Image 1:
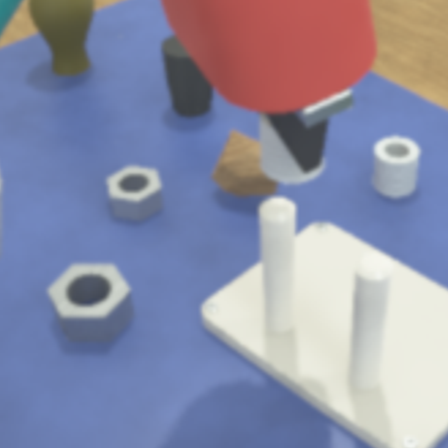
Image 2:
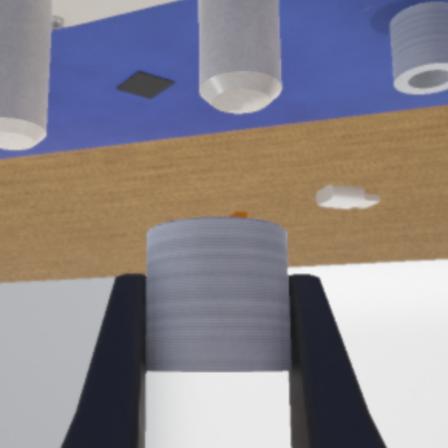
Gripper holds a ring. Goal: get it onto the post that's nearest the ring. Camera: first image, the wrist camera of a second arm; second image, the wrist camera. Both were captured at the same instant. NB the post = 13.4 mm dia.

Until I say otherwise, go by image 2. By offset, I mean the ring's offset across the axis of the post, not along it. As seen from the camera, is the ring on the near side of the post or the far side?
far

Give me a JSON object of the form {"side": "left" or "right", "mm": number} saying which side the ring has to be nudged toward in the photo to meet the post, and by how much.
{"side": "right", "mm": 4}

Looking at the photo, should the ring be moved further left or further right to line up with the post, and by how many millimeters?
Further right, 4 mm
